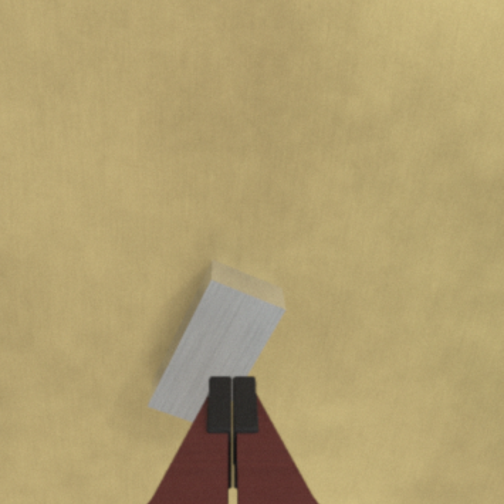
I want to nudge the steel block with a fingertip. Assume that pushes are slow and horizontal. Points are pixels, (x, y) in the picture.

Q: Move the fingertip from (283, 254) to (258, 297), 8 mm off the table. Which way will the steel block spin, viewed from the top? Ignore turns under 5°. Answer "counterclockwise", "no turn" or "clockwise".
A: no turn
